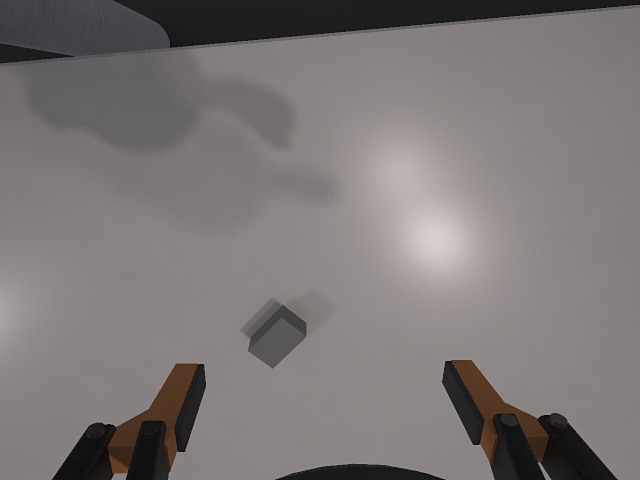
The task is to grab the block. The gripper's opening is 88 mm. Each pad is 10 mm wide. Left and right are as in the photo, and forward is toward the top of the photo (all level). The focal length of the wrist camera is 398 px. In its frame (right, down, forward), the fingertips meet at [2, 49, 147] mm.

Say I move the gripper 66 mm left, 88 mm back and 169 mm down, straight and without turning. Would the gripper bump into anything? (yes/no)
yes

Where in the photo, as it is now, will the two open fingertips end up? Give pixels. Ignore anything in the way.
[180, 330] and [286, 329]

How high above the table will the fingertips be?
-8 mm
